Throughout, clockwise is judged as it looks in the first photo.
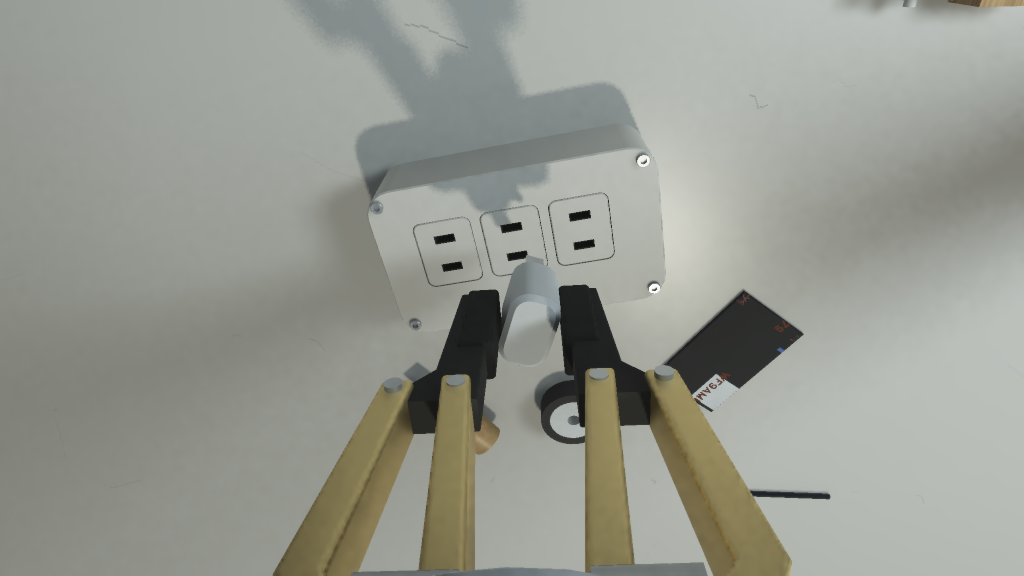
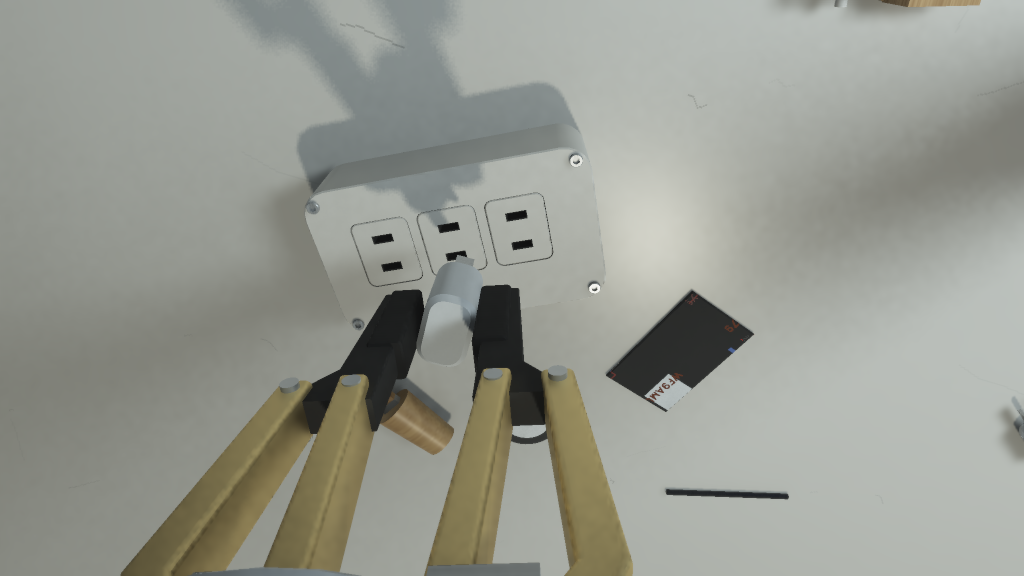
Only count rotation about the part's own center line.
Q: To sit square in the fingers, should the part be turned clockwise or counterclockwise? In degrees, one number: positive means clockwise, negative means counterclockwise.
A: -19
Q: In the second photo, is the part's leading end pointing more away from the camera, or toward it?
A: Away
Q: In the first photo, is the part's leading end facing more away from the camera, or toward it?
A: Away
